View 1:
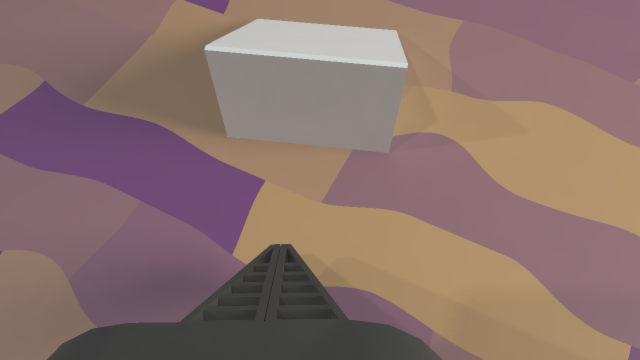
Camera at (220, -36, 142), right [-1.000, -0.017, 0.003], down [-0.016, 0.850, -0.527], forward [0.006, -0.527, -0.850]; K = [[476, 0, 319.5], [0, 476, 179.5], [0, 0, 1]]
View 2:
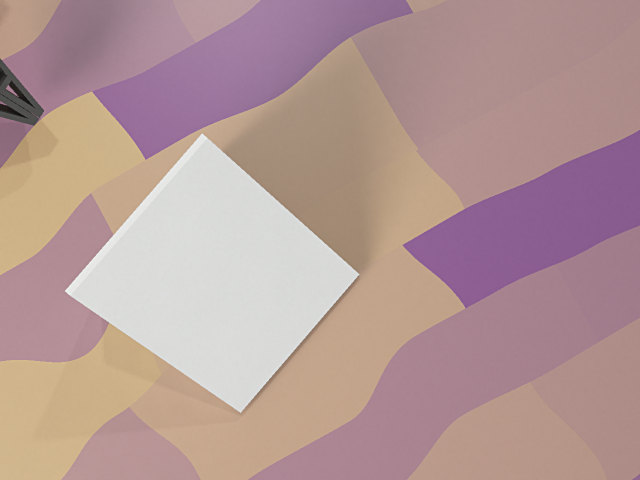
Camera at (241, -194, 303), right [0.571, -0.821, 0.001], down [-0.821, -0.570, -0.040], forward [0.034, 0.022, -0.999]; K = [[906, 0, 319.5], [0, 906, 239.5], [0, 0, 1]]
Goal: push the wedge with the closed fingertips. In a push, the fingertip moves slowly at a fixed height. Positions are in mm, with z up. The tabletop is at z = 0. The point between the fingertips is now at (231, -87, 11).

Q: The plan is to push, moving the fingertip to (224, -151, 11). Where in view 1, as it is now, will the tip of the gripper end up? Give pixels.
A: (310, 101)

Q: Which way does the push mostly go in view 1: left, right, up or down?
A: up

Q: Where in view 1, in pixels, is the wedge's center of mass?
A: (314, 72)

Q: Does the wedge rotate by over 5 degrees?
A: No

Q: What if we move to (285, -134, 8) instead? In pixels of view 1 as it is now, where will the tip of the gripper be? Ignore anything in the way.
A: (135, 139)

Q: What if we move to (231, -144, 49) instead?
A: (284, 28)

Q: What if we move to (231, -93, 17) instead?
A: (281, 239)

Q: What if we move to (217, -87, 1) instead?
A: (329, 281)
